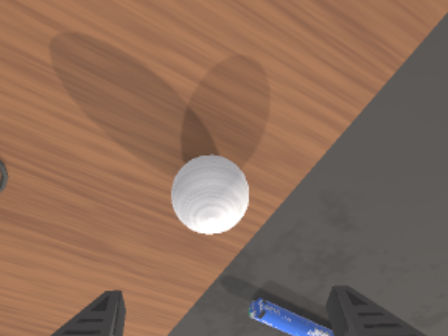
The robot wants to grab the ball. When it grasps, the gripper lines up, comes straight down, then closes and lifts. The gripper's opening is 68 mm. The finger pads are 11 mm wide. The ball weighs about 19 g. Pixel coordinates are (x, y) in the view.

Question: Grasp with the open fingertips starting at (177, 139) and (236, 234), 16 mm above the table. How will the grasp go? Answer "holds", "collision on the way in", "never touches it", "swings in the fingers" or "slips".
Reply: holds
